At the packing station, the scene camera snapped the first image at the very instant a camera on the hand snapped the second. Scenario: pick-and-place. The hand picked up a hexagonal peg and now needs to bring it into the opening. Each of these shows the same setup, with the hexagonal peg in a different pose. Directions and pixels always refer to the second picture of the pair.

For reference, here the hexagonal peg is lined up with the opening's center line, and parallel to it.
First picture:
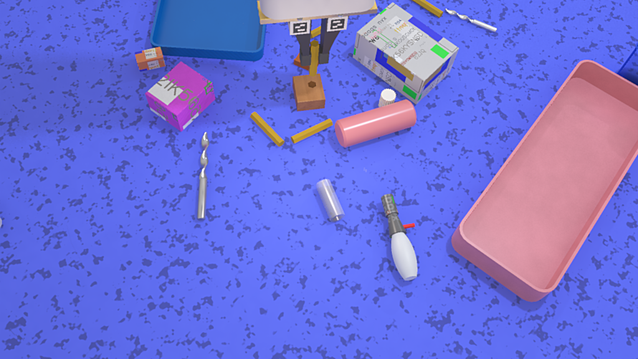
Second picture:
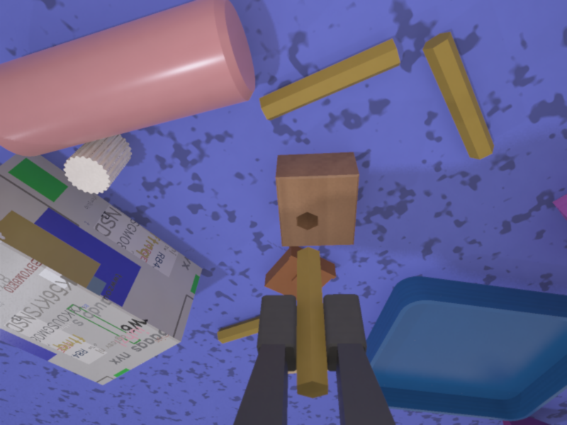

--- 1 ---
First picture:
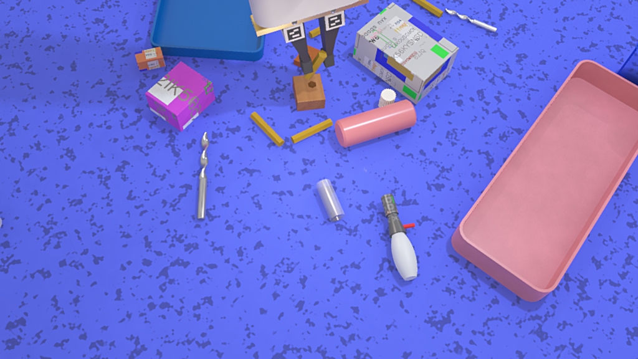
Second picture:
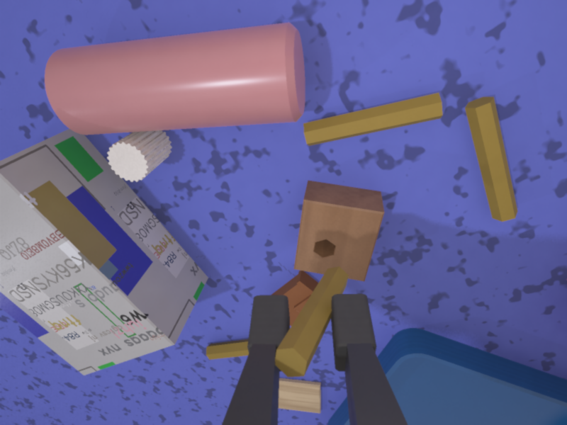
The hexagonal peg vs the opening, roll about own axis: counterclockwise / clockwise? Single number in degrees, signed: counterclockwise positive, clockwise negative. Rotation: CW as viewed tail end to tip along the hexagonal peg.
1
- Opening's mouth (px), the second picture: (324, 249)
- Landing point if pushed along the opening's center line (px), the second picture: (338, 248)
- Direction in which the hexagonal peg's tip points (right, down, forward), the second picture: [0.37, -0.28, 0.89]

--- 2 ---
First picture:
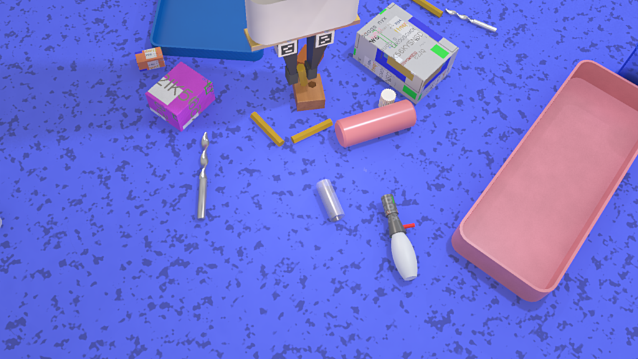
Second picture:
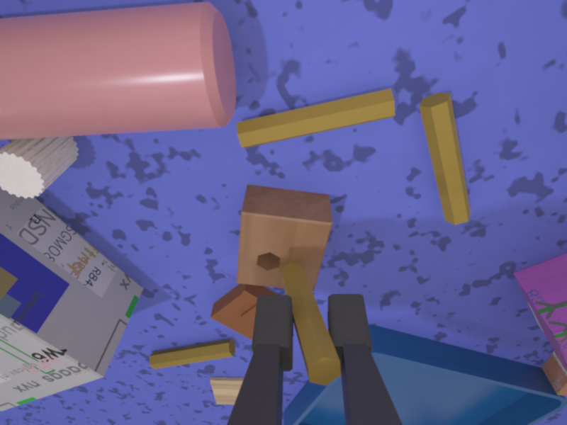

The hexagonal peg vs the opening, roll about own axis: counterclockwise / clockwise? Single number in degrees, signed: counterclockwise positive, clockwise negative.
13
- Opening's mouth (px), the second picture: (268, 262)
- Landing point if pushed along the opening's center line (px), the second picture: (291, 269)
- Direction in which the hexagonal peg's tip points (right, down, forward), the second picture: [-0.15, -0.35, 0.93]

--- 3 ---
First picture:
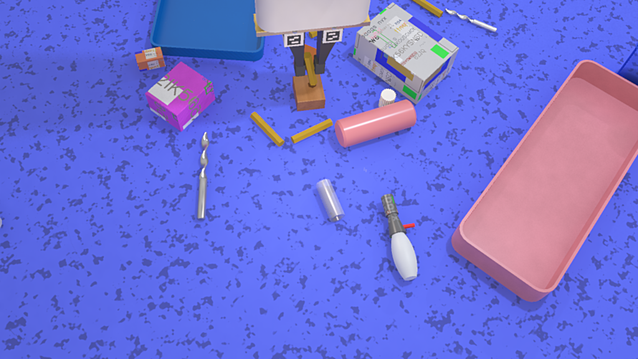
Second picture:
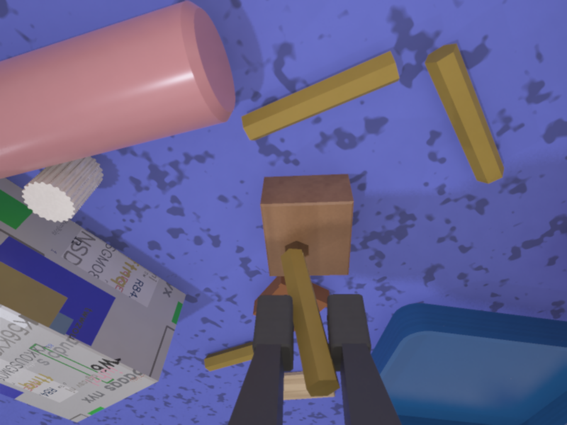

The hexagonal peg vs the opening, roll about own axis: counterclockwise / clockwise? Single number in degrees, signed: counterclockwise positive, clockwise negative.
14
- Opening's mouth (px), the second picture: (297, 250)
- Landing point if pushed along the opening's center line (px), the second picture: (292, 252)
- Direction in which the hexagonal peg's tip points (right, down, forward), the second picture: [-0.14, -0.60, 0.79]

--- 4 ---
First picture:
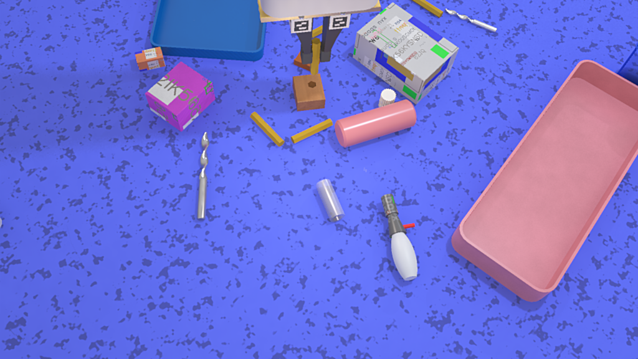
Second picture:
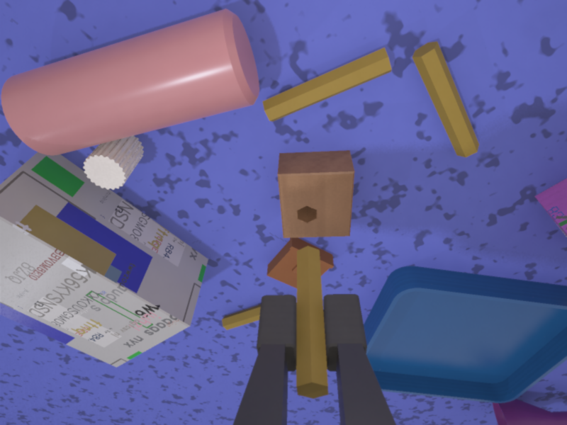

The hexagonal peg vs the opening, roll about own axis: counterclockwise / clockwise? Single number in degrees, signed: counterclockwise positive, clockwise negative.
2
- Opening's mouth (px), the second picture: (307, 214)
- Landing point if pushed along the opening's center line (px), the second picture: (306, 203)
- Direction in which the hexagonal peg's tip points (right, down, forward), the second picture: [0.03, -0.63, 0.78]

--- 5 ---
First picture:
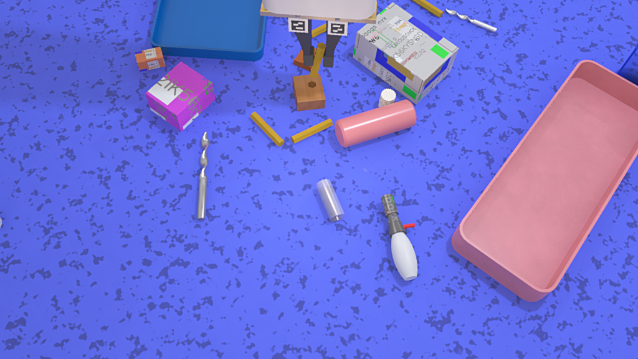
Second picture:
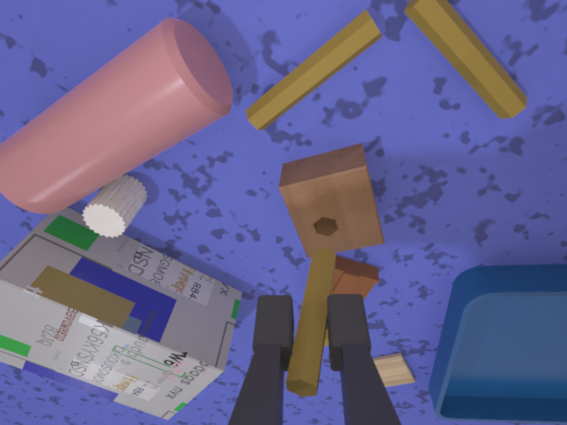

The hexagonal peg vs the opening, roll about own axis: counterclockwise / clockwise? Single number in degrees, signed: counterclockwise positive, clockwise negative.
-15
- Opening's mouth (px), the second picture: (325, 227)
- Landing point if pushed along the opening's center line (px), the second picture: (324, 237)
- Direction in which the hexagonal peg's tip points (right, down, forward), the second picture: [0.21, -0.61, 0.76]
